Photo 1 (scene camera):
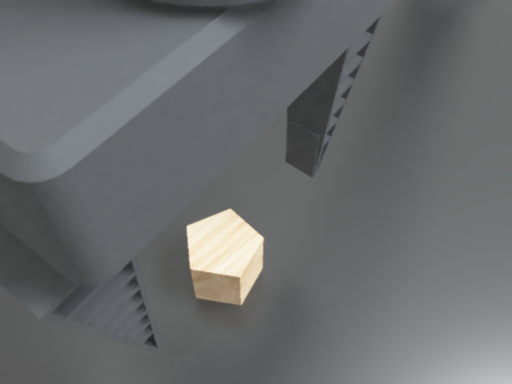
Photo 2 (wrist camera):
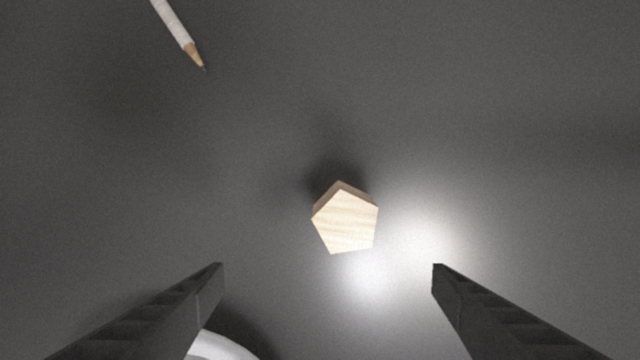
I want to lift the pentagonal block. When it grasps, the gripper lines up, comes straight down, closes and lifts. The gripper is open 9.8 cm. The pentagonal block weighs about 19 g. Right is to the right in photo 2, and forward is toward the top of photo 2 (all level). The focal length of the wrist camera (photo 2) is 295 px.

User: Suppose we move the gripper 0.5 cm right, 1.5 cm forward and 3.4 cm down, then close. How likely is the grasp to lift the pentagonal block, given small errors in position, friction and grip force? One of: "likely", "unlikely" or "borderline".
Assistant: borderline
